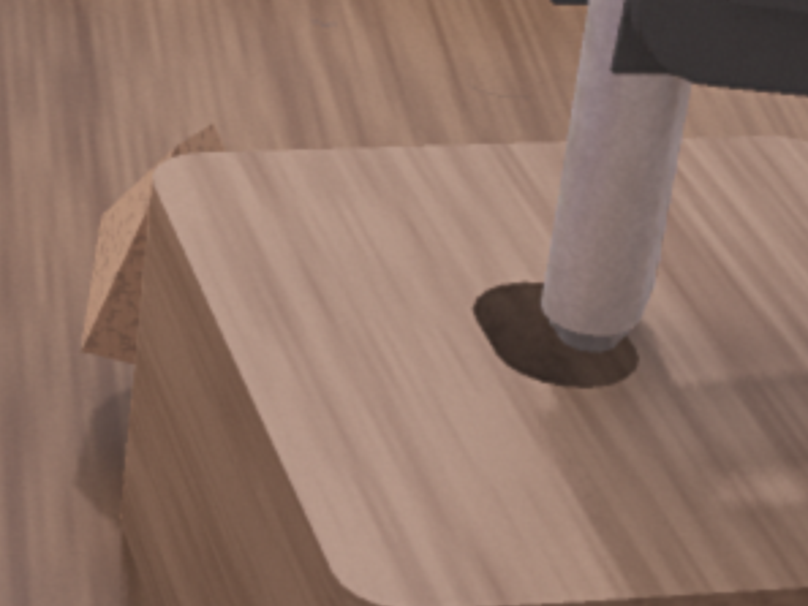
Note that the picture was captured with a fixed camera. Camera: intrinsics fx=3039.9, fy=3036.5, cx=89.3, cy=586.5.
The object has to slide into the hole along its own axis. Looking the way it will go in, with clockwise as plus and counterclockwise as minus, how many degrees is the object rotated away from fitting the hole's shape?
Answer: +32°

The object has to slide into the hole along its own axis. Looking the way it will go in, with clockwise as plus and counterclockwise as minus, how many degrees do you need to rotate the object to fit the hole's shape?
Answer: -32°

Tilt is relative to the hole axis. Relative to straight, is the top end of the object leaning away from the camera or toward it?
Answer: It leans 4 degrees toward the camera.

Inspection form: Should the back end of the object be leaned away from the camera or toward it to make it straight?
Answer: The back end should be leaned 4° away from the camera.

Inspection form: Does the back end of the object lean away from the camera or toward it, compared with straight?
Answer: The back end leans 4° toward the camera.

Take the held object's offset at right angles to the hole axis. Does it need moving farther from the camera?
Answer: No.

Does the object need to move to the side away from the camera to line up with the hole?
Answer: No

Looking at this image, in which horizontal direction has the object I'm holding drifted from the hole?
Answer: To the right.

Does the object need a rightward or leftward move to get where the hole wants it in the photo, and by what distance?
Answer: Leftward, 3 mm
